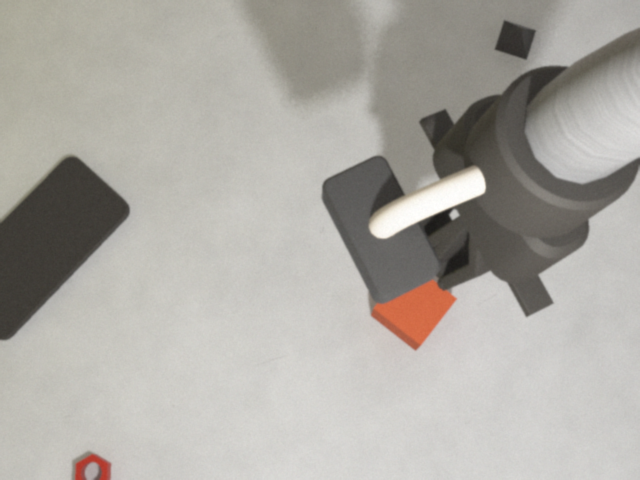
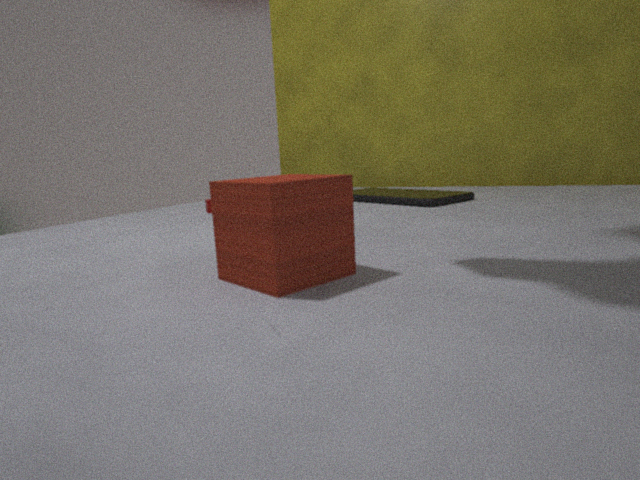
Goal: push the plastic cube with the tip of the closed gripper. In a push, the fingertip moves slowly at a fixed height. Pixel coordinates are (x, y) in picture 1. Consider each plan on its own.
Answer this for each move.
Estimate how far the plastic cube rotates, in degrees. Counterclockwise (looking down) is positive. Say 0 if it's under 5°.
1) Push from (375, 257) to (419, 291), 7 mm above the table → -41
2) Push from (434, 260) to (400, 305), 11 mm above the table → 41
